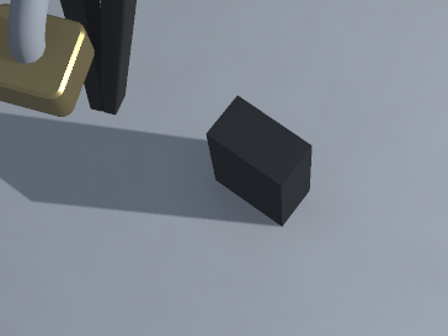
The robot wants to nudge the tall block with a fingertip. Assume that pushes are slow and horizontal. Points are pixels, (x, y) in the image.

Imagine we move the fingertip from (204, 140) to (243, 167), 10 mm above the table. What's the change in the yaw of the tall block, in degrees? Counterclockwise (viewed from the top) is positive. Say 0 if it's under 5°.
0
